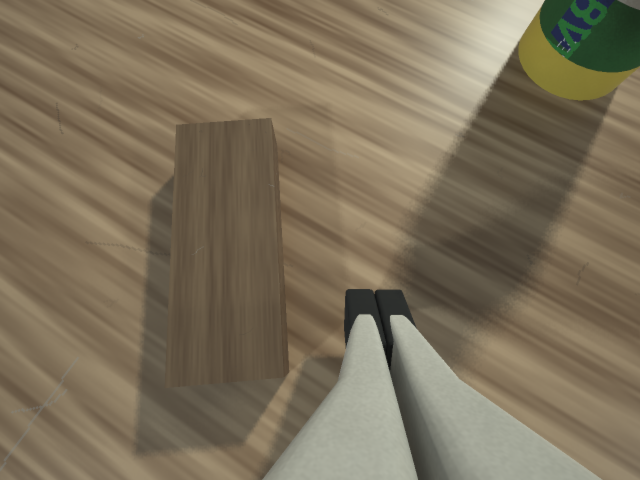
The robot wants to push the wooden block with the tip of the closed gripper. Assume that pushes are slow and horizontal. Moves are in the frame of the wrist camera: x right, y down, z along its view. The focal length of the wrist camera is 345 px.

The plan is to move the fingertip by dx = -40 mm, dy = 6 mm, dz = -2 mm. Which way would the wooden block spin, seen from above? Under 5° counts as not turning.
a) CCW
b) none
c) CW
c
